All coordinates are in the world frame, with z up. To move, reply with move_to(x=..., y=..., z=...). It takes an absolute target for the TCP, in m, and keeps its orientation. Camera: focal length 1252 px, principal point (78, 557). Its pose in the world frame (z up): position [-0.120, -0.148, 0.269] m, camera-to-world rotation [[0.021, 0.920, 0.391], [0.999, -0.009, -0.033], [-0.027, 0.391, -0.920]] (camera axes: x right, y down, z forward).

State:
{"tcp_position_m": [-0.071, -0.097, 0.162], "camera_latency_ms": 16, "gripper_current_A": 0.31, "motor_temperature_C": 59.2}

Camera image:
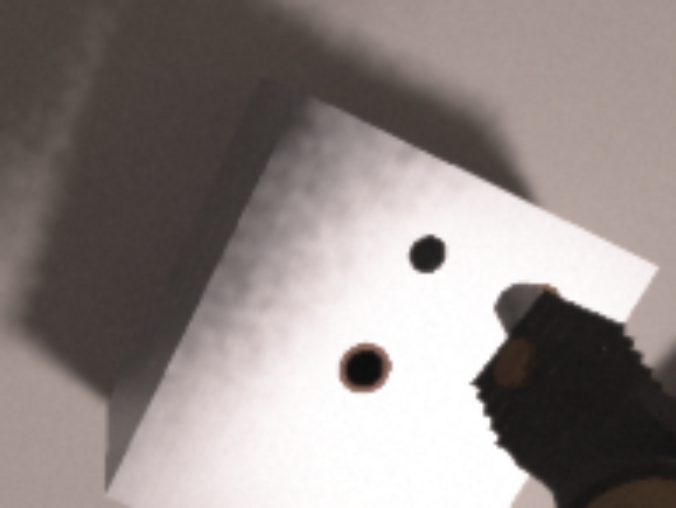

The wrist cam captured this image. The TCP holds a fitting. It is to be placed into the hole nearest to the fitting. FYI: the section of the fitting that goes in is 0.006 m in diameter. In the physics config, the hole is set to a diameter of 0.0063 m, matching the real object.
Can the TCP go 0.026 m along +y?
move_to(x=-0.071, y=-0.071, z=0.162)
